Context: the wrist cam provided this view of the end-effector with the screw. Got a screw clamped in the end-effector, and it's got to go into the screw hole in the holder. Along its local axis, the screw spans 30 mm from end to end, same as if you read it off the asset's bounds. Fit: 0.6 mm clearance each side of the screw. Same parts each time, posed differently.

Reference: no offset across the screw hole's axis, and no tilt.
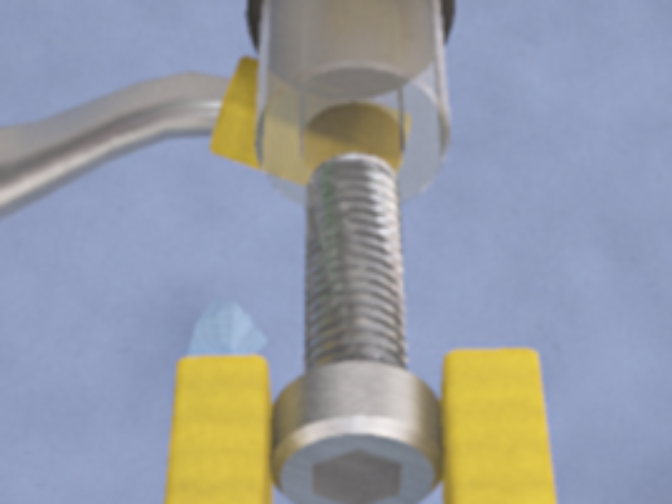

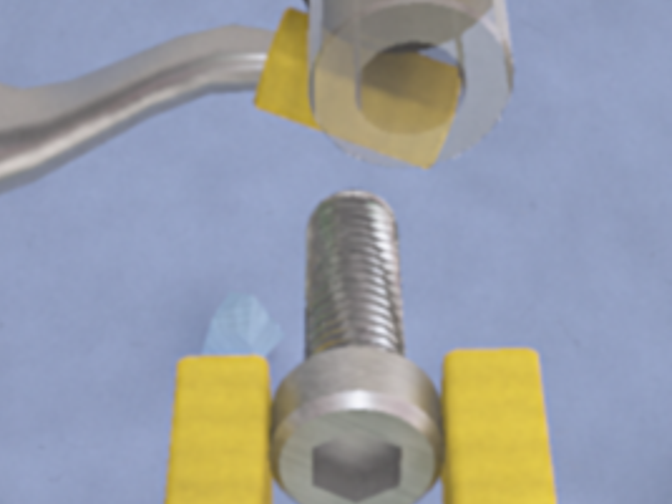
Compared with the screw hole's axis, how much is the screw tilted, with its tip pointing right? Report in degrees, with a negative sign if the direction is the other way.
-1
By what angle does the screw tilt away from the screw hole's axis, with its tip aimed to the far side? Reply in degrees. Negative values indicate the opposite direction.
+10
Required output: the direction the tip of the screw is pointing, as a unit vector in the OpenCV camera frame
[0.05, -0.71, 0.70]
